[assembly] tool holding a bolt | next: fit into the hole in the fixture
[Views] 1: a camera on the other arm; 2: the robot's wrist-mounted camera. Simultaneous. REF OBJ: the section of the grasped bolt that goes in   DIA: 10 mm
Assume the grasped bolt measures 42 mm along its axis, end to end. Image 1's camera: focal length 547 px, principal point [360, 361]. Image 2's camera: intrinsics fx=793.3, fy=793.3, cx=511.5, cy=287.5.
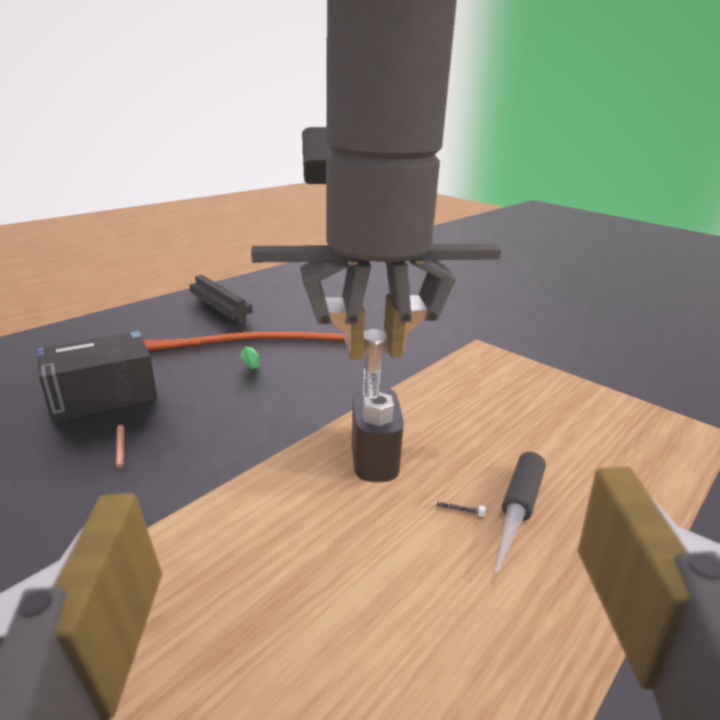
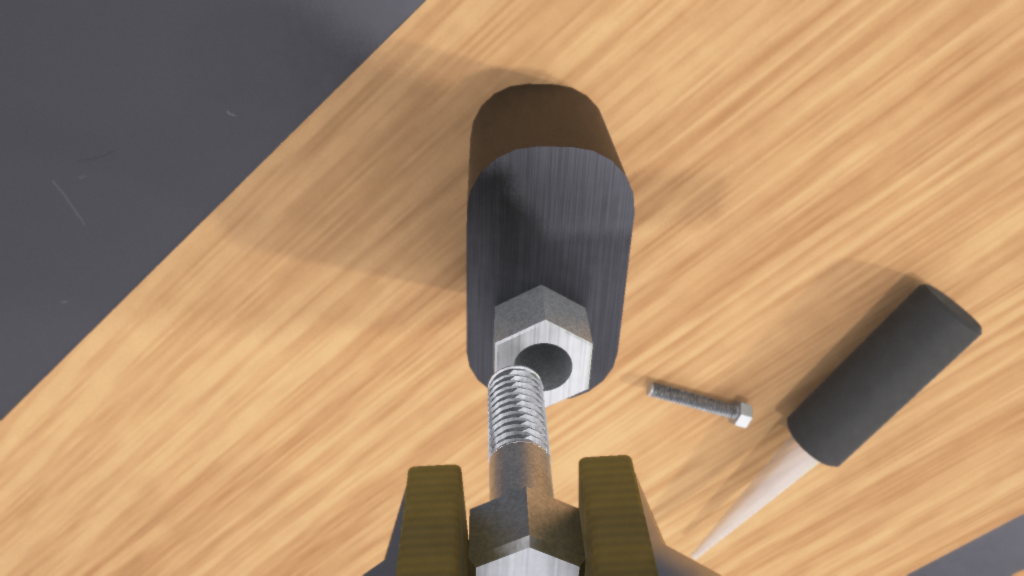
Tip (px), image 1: [370, 394]
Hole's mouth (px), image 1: [378, 399]
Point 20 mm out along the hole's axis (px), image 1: [380, 371]
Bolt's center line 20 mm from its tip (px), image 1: [372, 366]
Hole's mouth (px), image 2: [542, 367]
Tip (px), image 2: [515, 385]
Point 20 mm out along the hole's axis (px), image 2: [550, 441]
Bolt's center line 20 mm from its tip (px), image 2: [519, 468]
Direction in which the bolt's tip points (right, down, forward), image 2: [-0.03, -0.54, 0.84]
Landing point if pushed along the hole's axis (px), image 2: [514, 370]
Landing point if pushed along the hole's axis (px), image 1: [370, 400]
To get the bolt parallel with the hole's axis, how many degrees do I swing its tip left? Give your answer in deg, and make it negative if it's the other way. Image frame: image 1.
-1
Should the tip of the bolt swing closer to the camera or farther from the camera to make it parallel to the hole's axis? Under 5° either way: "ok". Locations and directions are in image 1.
ok
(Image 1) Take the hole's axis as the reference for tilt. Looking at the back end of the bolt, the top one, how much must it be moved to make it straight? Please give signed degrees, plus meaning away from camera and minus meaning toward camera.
+3°
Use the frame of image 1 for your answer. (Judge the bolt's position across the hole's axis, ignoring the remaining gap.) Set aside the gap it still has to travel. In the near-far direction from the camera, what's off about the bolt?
It's too near the camera.
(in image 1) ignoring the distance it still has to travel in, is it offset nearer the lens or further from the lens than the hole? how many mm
nearer the lens, 1.3 mm
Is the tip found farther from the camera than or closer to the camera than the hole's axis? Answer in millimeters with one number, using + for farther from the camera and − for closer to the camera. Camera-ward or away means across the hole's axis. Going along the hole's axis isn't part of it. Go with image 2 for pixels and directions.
0.1
